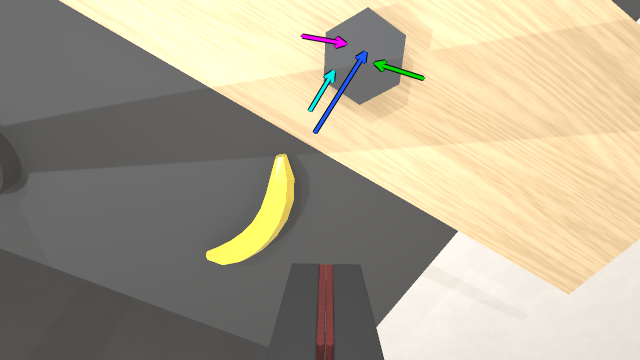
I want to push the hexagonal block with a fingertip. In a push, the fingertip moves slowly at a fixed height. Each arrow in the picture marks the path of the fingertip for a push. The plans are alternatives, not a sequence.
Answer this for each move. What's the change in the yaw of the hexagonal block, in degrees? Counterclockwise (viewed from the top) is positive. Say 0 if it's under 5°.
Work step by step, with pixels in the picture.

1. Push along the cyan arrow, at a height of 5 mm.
Center of mass: (361, 58)
Path: (310, 109) to (333, 72)
Looking along the push, its line passes 14 mm left of the center of mass.
Pushing on the left turns it clockwise.
Answer: -9

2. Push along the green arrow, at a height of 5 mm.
Center of mass: (361, 58)
Path: (422, 78) to (375, 63)
The line of the push goes through the center of mass.
That leaves almost no lever to turn it.
Answer: 0
